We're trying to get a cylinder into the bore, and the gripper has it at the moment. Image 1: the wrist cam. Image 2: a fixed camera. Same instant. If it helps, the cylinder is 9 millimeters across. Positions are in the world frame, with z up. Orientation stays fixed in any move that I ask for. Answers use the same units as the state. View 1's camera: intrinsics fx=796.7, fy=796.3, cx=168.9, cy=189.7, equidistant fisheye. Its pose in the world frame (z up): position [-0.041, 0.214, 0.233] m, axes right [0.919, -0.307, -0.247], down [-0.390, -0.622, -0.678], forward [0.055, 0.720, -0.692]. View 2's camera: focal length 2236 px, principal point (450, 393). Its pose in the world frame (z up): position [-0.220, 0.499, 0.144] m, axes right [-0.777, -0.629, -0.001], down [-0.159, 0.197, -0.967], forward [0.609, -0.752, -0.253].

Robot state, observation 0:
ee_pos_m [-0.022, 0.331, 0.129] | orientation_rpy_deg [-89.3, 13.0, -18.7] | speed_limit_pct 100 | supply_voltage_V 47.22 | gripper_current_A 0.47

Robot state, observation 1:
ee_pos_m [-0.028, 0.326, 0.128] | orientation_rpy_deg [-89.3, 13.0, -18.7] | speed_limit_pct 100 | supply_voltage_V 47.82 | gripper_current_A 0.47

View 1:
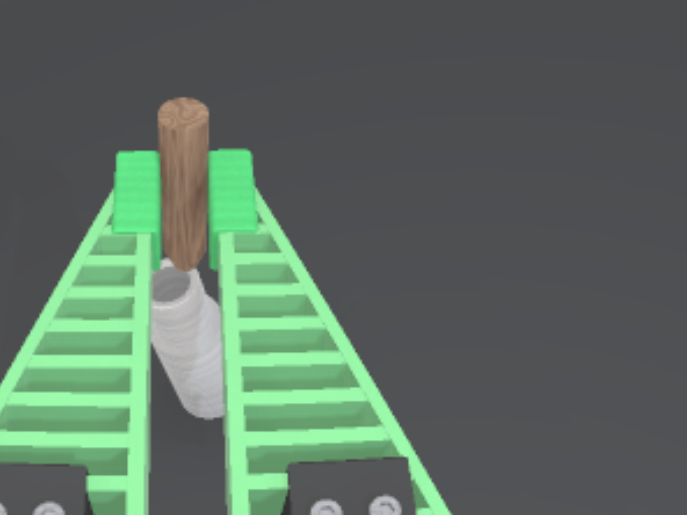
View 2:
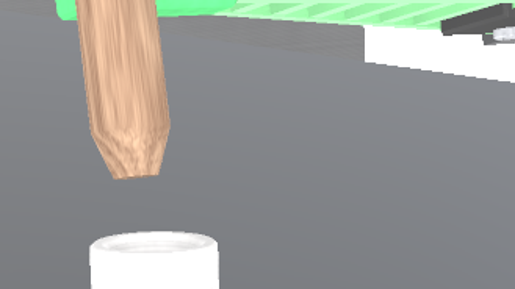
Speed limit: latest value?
100%
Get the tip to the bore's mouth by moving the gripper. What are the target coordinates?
[-0.033, 0.328, 0.121]
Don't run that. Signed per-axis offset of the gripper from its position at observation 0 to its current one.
[-0.006, -0.005, -0.001]
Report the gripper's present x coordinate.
-0.028
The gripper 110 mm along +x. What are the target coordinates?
[0.082, 0.326, 0.128]
